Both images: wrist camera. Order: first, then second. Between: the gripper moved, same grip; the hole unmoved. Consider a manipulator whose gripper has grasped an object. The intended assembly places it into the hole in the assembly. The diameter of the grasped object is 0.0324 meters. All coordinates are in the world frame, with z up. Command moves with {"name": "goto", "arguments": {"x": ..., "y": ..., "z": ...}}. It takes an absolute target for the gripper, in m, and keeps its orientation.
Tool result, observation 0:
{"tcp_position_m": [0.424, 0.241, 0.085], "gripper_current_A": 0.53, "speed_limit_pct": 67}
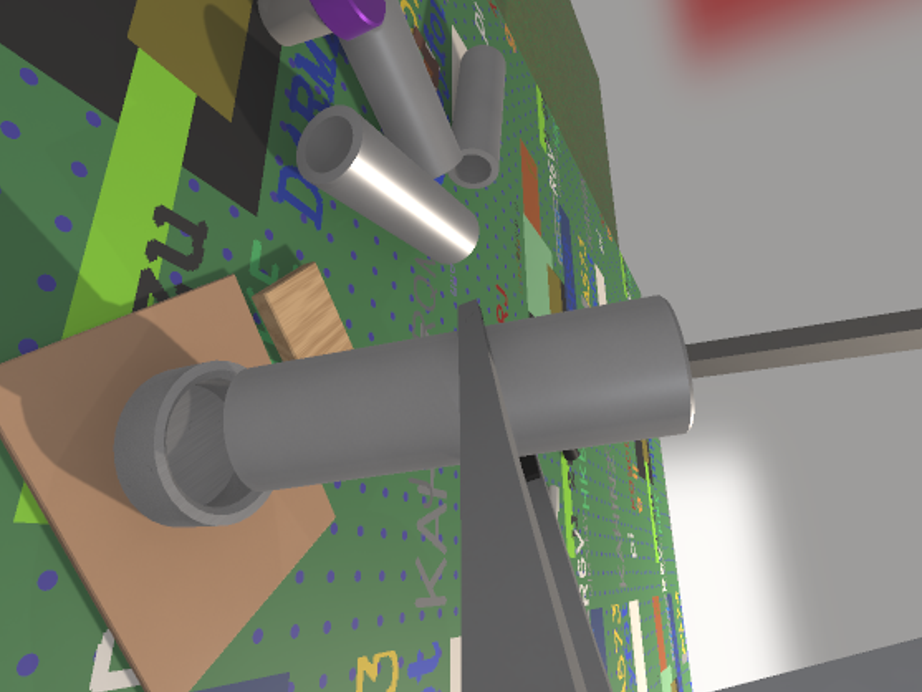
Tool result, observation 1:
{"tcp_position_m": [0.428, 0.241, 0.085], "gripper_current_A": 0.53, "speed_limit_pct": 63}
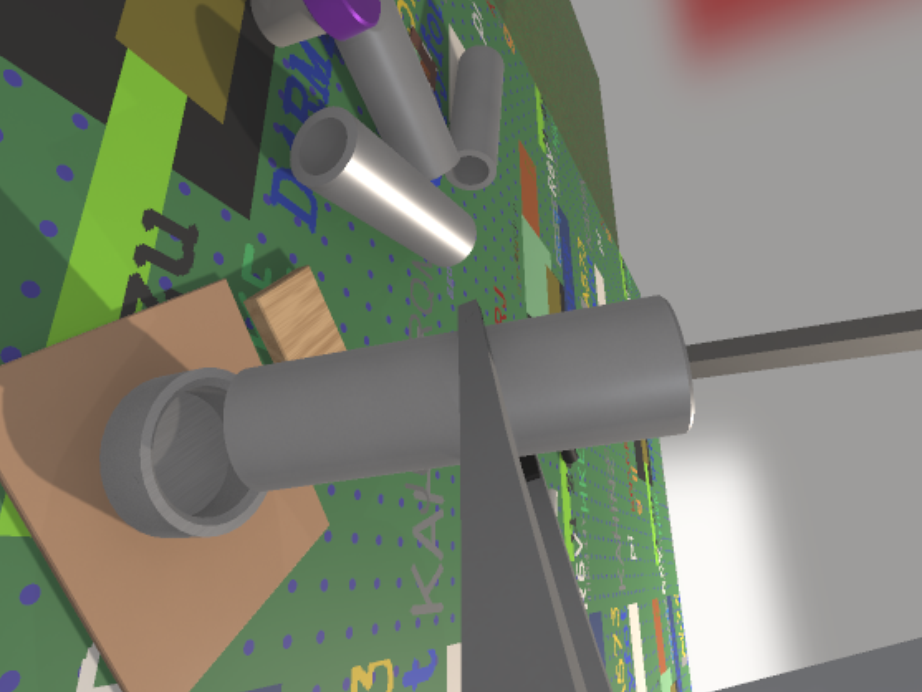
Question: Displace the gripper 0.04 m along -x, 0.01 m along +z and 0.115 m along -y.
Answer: {"name": "goto", "arguments": {"x": 0.388, "y": 0.126, "z": 0.095}}
